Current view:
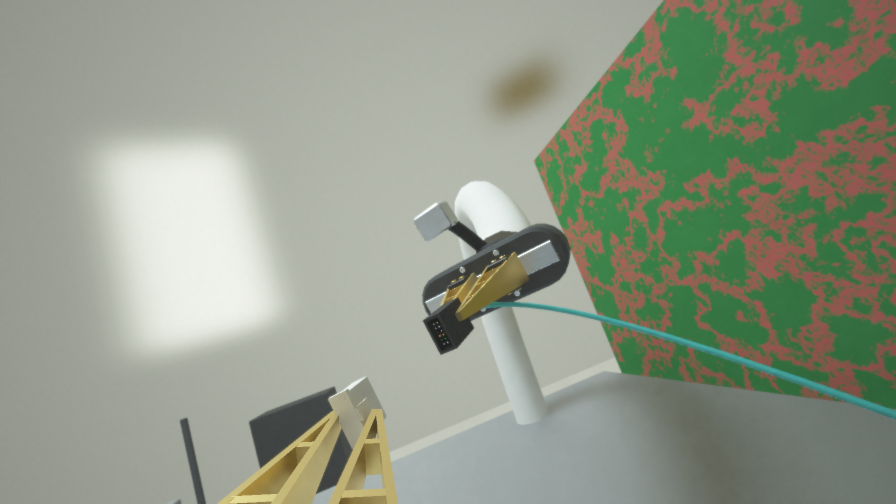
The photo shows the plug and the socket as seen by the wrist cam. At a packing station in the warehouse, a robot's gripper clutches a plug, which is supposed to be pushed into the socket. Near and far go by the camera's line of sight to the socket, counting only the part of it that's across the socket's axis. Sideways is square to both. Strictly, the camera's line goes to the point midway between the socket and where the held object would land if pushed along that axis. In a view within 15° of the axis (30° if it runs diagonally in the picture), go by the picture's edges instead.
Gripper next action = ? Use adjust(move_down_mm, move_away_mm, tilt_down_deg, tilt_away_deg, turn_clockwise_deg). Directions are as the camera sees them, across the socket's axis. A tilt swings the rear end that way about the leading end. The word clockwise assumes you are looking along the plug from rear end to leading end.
adjust(0.4, -1.6, 0, 12, 1)
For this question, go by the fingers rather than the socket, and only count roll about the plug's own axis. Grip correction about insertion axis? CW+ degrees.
+26°
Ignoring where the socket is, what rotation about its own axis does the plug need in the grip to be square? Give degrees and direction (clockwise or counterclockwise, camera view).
26° clockwise
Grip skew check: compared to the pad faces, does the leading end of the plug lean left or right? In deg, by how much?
Right, 14°
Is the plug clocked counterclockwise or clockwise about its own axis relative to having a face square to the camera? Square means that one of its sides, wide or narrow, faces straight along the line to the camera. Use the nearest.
Clockwise
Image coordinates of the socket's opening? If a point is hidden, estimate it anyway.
(439, 334)
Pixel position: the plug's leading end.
(369, 399)
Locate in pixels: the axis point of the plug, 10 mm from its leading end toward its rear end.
(358, 410)
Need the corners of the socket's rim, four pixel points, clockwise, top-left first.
(426, 322), (437, 317), (453, 346), (441, 351)
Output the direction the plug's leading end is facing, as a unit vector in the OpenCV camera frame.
[0.23, -0.03, 0.97]
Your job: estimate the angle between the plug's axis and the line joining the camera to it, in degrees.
33°
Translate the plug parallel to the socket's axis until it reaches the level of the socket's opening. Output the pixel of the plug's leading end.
(437, 335)
